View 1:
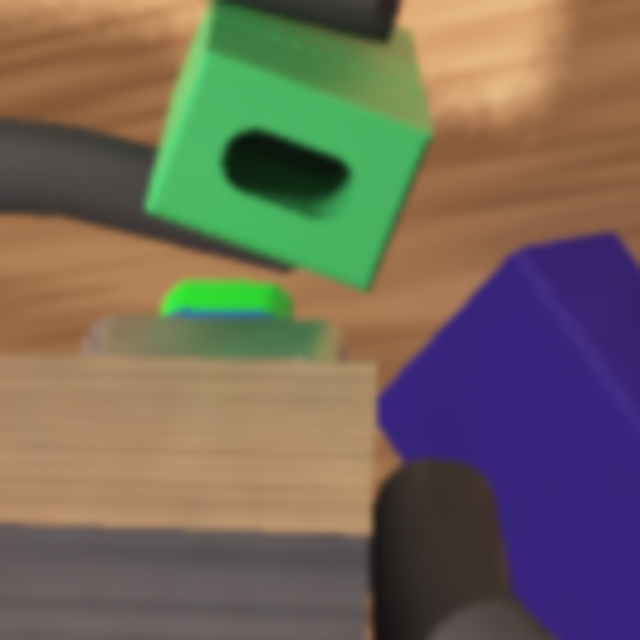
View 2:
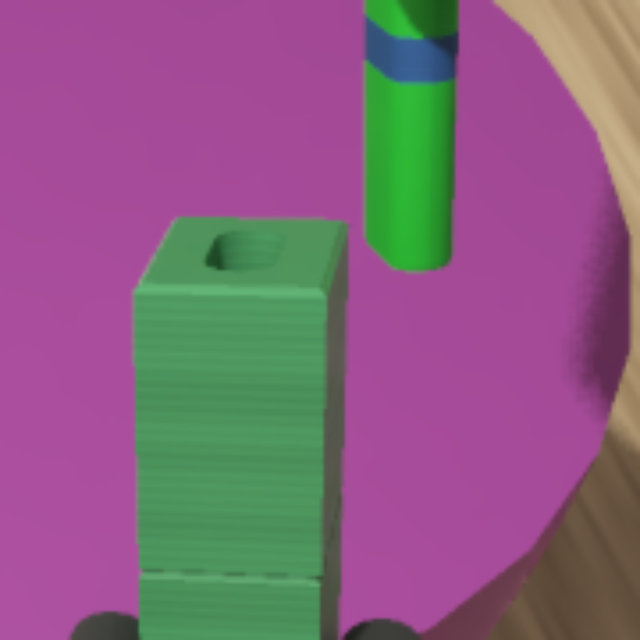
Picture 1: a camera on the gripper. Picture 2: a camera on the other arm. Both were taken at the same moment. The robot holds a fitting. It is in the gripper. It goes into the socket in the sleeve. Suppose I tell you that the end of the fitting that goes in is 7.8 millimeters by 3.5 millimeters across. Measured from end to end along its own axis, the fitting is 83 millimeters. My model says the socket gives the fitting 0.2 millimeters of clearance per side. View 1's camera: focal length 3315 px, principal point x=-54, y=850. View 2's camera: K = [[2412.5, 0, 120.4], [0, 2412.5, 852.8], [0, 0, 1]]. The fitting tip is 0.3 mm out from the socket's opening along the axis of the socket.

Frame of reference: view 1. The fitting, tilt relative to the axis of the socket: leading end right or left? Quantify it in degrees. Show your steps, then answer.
Leading end at x=228, y=309
50 mm back along its center line: x=174, y=506
If it were straight, that would be at x=205, y=540
The difference has a component of 31.4 px left
At about 21.55 px/mm, that's 31.4 / 21.55 = 1.5 mm
Its tail end leans asin(1.5 / 50) = 2° that way, so its leading end points right
Answer: 2° right
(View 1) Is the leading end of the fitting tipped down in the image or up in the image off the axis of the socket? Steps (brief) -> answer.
Leading end at x=228, y=309
50 mm back along its center line: x=174, y=506
If it were straight, that would be at x=205, y=540
The difference has a component of 33.0 px up in the image
At about 20.78 px/mm, that's 33.0 / 20.78 = 1.6 mm
Its tail end leans asin(1.6 / 50) = 2° that way, so its leading end points down in the image
Answer: Down
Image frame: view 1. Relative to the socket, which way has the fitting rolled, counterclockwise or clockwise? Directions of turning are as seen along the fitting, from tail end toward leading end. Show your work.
Across its leading end, its midline runs from x=165, y=308 to x=293, y=311
Matched to the socket, that would run from x=169, y=286 to x=288, y=332
So it's rolled about 20° counterclockwise
Answer: Counterclockwise
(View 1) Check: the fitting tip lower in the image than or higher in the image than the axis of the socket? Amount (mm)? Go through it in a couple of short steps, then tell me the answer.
Leading end at x=228, y=309, socket at x=288, y=174
Gap along the axis ≈ 0.3 mm
Pushed straight in, it lands at x=229, y=308
Its miss has a component of 135.6 px down in the image
Scale that way ≈ 16.61 px/mm
Offset = 135.6 / 16.61 = 8.2 mm
Answer: 8.2 mm lower
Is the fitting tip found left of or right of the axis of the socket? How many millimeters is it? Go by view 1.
3.3 mm left
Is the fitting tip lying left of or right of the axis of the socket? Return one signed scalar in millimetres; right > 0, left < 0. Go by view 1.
-3.3
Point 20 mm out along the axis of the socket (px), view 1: x=286, y=239
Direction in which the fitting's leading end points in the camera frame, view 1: [0.13, -0.34, 0.93]
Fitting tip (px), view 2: x=407, y=250
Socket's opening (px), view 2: x=245, y=250
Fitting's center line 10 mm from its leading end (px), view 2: x=410, y=59
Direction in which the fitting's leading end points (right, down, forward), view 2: [0.05, 0.86, 0.51]
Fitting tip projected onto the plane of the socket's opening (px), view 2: x=407, y=255
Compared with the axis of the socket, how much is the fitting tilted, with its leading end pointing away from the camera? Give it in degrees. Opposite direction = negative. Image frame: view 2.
2
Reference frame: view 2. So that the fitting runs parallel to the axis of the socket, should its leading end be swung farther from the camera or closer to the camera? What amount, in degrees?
2° closer
